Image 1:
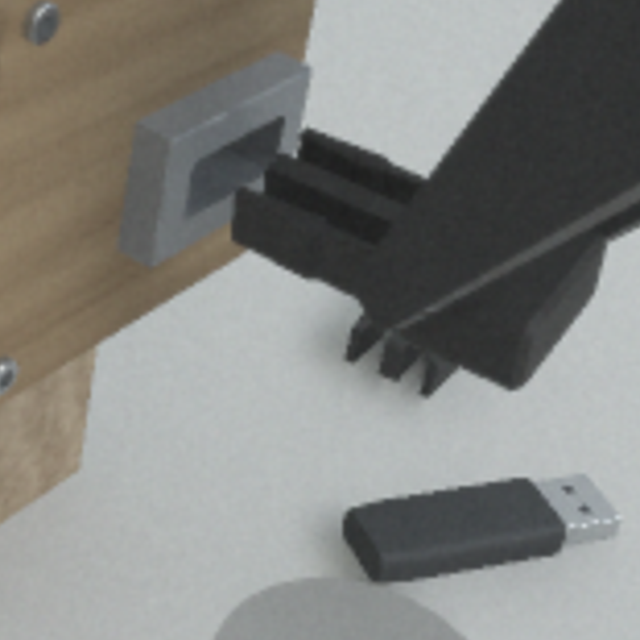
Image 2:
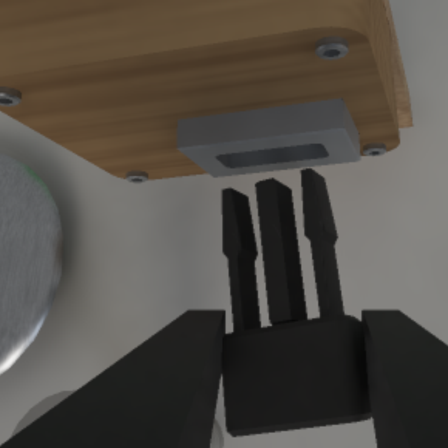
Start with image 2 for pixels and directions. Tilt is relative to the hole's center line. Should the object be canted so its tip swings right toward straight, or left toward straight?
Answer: Right
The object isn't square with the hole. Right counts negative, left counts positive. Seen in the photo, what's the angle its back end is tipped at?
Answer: -5°
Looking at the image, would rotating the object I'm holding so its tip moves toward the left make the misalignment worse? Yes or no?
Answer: Yes
